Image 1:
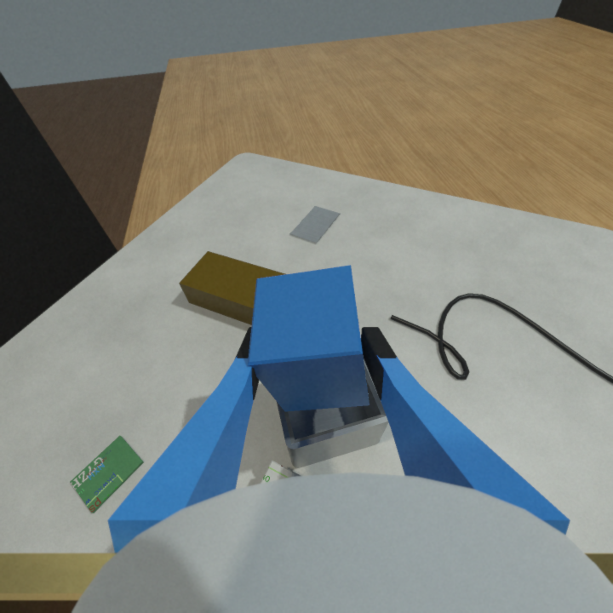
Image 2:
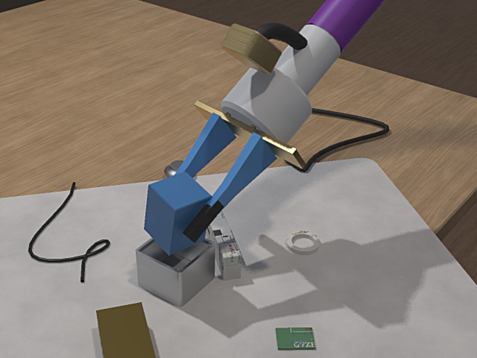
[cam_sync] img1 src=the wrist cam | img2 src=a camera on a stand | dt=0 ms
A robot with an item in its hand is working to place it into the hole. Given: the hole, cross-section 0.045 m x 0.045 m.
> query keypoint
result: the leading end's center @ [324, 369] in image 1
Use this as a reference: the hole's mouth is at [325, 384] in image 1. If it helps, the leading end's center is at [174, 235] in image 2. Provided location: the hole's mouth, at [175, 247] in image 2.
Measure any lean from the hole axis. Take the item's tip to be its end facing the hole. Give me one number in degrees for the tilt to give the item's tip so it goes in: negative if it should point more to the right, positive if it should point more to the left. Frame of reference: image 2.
-7°
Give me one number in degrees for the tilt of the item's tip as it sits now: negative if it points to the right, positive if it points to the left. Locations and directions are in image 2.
+7°
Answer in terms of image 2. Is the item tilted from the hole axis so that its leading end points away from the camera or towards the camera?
away
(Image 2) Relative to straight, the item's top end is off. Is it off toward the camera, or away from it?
toward
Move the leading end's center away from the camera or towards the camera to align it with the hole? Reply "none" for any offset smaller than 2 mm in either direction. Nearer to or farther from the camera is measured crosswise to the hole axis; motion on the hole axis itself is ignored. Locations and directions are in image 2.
none
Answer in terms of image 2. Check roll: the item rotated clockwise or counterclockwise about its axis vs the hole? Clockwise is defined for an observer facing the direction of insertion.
clockwise
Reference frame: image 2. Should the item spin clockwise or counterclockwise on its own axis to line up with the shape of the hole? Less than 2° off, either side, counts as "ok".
counterclockwise
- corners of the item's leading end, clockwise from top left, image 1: [288, 340], [358, 332], [367, 404], [287, 410]
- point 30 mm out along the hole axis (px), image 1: [325, 356]
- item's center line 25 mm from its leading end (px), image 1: [315, 346]
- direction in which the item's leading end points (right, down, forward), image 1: [0.21, 0.58, 0.79]
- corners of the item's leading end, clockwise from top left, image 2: [145, 229], [178, 216], [203, 240], [169, 255]
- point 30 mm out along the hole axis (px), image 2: [174, 220]
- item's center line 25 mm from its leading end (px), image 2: [177, 214]
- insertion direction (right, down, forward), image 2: [-0.02, 0.85, 0.53]
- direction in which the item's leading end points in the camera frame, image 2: [-0.16, 0.78, 0.60]
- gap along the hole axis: 14 mm
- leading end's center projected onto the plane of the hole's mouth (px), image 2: [174, 247]
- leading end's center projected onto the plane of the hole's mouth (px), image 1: [324, 382]
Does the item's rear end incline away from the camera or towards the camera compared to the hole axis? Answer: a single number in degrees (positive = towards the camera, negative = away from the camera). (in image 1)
3
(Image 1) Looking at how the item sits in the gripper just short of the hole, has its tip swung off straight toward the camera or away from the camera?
Its tip has swung 3° away from the camera.
